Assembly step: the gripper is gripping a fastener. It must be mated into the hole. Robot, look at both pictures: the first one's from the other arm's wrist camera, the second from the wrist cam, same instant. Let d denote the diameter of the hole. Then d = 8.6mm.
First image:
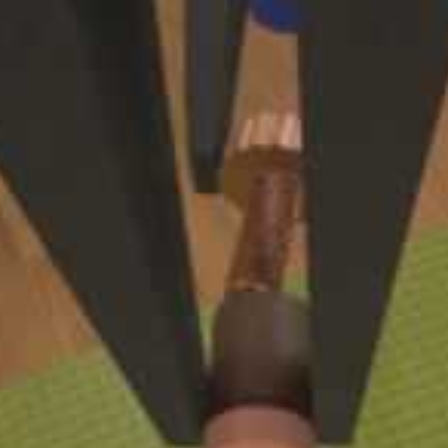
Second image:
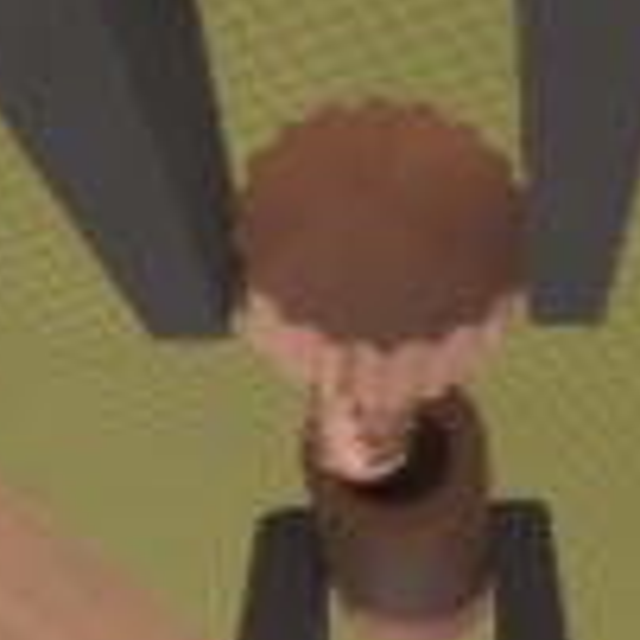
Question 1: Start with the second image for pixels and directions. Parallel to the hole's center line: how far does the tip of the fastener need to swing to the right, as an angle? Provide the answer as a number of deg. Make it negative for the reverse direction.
8
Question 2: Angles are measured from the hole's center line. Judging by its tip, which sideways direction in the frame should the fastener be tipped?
Right
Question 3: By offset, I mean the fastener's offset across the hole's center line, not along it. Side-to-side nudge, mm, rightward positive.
2.2 mm
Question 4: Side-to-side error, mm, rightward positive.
-2.2 mm
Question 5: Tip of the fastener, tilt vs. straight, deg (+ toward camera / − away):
-3°
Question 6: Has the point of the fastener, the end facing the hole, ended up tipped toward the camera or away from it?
Away from it
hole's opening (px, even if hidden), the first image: [265, 320]
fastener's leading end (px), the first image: [250, 301]
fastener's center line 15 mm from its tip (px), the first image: [269, 221]
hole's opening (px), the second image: [393, 448]
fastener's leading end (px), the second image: [360, 433]
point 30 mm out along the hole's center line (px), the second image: [355, 225]
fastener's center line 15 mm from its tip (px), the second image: [370, 333]
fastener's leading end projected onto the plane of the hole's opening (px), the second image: [364, 453]
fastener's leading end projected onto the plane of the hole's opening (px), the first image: [249, 319]
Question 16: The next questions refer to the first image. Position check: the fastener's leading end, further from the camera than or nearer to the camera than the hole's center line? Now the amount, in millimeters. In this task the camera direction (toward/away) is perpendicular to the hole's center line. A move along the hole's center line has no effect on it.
0.1 mm nearer
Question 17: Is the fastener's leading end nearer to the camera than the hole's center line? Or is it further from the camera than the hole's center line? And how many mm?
0.1 mm nearer
